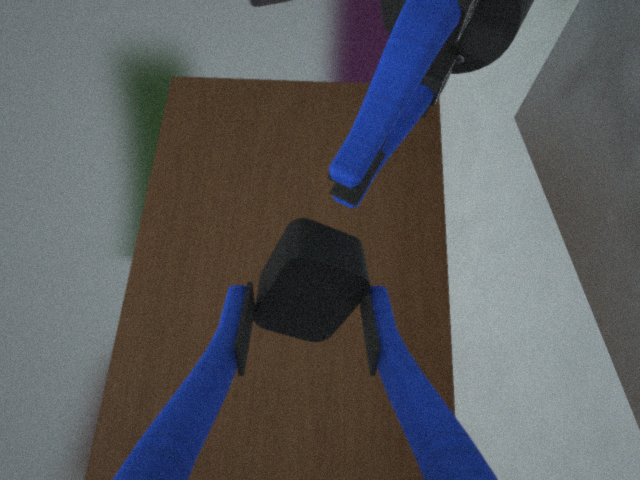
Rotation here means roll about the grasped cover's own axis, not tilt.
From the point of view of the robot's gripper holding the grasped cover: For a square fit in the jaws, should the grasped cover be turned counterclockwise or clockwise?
Counterclockwise
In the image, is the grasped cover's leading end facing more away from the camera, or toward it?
Away
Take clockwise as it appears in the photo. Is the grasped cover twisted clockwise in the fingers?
Yes
